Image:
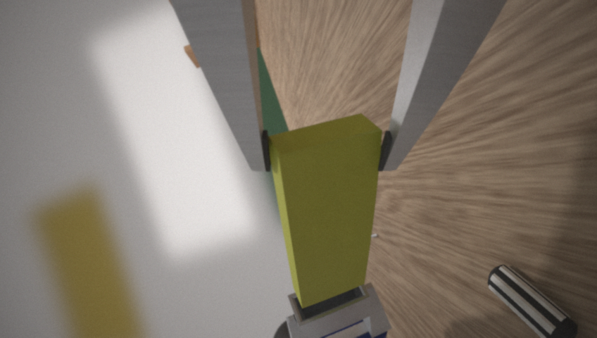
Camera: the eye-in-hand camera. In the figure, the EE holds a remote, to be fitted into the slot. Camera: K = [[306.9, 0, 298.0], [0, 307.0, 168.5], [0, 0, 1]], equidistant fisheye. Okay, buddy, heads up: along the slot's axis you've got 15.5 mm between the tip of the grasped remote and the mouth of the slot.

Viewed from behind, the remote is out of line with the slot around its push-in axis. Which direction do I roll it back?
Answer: Clockwise

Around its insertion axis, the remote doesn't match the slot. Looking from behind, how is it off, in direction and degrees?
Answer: Counter-clockwise by 2°

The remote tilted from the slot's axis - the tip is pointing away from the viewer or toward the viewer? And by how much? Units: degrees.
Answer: toward, 6°

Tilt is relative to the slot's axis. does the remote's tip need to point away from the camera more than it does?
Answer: yes

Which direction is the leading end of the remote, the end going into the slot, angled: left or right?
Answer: left

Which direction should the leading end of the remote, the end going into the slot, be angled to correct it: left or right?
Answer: right

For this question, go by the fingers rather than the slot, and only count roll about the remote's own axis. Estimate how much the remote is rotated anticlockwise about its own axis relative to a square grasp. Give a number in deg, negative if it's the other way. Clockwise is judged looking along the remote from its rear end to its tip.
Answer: 20

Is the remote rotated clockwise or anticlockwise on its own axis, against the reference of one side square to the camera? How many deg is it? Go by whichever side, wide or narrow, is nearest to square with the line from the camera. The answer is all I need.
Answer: anticlockwise, 23°

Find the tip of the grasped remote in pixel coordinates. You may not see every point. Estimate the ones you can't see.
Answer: (329, 287)

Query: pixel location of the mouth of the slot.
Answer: (328, 296)

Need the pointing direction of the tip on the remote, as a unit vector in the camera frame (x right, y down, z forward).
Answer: [0.08, 0.79, 0.60]

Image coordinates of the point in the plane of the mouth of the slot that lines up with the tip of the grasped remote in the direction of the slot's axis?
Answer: (331, 295)
